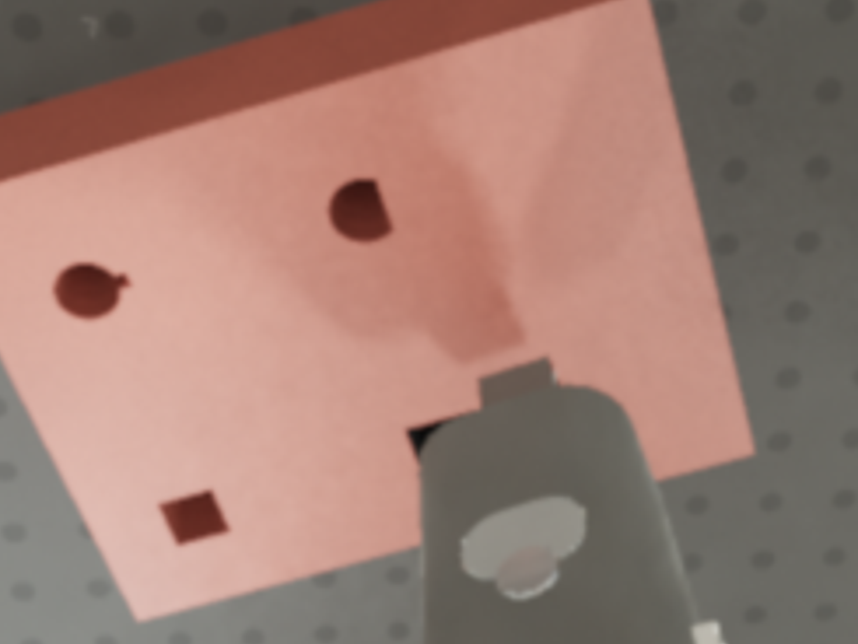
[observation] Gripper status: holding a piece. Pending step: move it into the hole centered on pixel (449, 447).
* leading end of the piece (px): [524, 394]
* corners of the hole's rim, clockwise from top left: [404, 429], [474, 409], [493, 465], [424, 484]
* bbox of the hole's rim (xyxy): [404, 409, 493, 484]
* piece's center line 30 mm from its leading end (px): [565, 628]
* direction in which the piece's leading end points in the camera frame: [-0.01, -0.36, 0.93]
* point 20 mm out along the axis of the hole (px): [469, 594]
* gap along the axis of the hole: 6.0 mm
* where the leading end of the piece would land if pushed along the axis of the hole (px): [516, 358]
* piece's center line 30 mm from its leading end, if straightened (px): [581, 642]
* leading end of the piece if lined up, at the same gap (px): [454, 486]

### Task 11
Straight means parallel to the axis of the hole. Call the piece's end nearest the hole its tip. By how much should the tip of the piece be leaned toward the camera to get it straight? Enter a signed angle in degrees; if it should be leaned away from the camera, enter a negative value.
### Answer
3°

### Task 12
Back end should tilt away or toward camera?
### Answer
away

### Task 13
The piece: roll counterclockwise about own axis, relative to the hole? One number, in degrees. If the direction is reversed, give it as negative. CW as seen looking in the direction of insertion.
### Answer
4

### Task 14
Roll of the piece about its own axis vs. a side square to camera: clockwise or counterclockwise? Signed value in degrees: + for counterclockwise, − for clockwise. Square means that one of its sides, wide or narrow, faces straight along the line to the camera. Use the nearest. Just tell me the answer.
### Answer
11

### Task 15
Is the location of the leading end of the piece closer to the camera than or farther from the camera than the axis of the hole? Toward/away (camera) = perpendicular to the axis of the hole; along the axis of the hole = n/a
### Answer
closer

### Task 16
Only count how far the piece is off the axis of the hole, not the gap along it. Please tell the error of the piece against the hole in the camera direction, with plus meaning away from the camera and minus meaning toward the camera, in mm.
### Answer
-9.4 mm

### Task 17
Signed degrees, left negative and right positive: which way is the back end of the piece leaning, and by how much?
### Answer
-2°

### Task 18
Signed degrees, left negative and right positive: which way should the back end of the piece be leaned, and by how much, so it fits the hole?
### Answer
+2°
